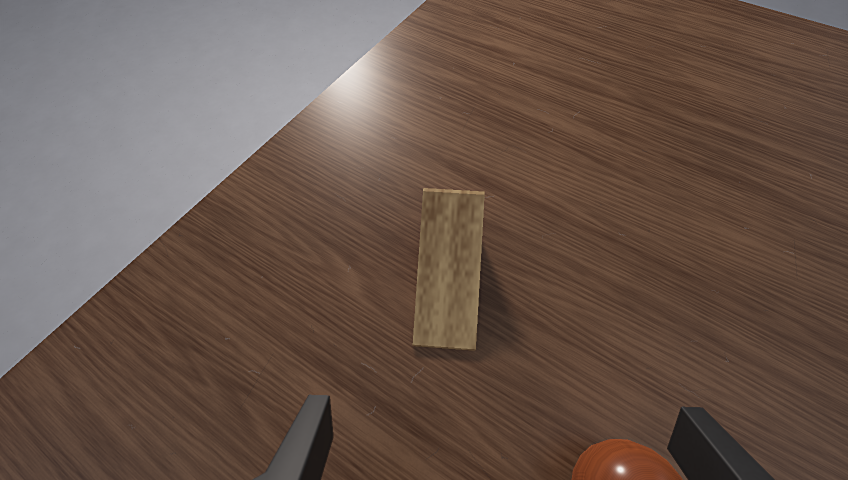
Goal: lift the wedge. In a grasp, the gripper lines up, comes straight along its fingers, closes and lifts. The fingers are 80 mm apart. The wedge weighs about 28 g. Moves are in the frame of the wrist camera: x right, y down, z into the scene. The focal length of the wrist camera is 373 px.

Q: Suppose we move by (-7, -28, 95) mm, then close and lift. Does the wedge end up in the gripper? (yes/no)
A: no

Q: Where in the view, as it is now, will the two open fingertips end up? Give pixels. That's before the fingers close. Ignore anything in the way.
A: (365, 268) and (528, 272)

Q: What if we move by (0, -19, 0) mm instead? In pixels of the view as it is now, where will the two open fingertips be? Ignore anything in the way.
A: (331, 337) and (673, 348)

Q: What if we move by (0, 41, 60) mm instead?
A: (369, 448) and (571, 455)

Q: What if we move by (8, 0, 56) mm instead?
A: (387, 348) and (595, 354)

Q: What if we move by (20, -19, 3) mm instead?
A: (416, 335) and (747, 345)

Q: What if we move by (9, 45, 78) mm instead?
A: (394, 435) and (575, 441)

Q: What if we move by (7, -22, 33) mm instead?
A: (378, 302) and (626, 308)

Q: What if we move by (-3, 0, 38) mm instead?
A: (349, 364) and (588, 371)
